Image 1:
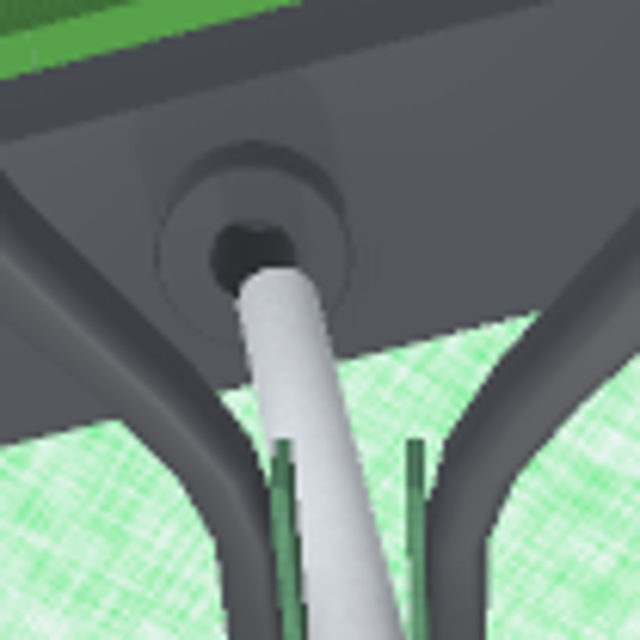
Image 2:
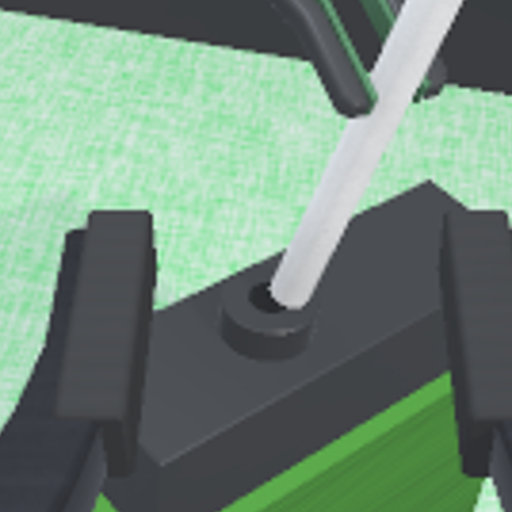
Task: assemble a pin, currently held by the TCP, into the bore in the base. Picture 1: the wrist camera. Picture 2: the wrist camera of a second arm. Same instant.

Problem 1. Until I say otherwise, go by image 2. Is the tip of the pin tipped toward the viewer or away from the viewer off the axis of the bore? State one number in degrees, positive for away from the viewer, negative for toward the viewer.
+5
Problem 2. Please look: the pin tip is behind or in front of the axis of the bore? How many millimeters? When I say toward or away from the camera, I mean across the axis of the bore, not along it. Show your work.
Image 2: tip at x=289, y=291, bore at x=269, y=297
Image 1: tip at x=277, y=301, bore at x=253, y=260
Let g be the gap along the axis, d the offset away from image 2's camera, and s the offset to the right in image 2
s ≈ 3.6 mm
In image 2 it looks 1.7 mm out along the axis: 0.73 g + 0.68 d - 0.01 s = 1.7
In image 1 it looks 3.9 mm out along the axis: 0.33 g - 0.84 d + 0.43 s = 3.9
Solving: g = 3.7 mm, d = -1.4 mm
Answer: In front, 1.4 mm
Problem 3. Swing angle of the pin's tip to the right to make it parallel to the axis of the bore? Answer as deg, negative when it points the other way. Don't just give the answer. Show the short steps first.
Tip at x=289, y=291
50 mm back along its center line: x=381, y=106
If it were straight, that would be at x=324, y=75
The difference has a component of 61.1 px to the right
At about 5.98 px/mm, that's 61.1 / 5.98 = 10.2 mm
Its back end leans asin(10.2 / 50) = 12° that way, so its tip points to the left
Answer: +12
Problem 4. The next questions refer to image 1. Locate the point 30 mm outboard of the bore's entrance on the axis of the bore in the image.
x=247, y=375
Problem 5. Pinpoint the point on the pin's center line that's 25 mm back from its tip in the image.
x=311, y=445
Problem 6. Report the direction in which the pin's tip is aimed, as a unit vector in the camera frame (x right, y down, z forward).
[-0.19, -0.61, 0.77]
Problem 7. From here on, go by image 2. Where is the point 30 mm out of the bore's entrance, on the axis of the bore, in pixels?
x=287, y=177
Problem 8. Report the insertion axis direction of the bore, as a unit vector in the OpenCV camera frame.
[-0.12, 0.75, 0.65]
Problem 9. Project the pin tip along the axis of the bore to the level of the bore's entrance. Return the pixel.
x=287, y=305
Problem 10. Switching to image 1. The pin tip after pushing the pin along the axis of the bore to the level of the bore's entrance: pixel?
x=278, y=289
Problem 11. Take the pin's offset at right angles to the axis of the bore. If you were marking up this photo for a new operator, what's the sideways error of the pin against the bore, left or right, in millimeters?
Right, 2.5 mm
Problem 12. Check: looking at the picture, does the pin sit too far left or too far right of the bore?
Too far right
